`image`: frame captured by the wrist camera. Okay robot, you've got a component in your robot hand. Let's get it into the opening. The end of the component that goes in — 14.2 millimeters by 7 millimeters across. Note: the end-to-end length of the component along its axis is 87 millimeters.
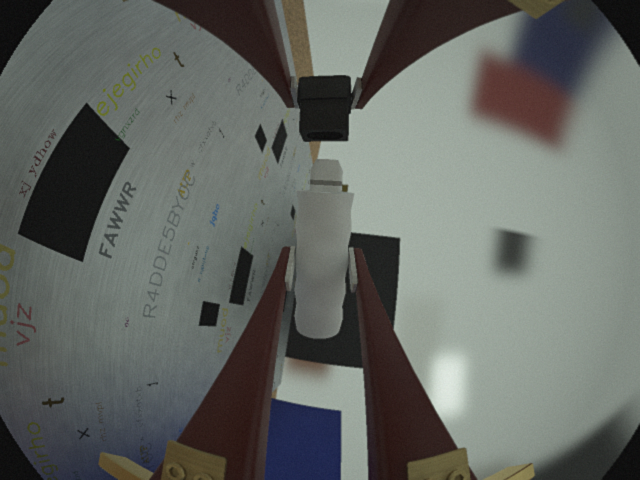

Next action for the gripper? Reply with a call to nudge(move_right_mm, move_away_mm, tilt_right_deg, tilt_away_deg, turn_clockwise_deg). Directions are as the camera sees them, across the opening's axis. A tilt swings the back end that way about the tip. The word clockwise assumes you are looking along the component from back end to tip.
nudge(-1.3, -1.3, 2, -13, -5)
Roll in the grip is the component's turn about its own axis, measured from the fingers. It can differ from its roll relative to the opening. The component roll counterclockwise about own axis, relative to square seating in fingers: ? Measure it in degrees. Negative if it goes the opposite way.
0
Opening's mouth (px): (324, 135)
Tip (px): (327, 159)
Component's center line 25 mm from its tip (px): (324, 215)
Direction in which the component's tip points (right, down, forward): [0.05, -0.96, -0.29]
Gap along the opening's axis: 11 mm
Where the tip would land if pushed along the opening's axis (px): (327, 136)
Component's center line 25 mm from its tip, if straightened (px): (326, 215)
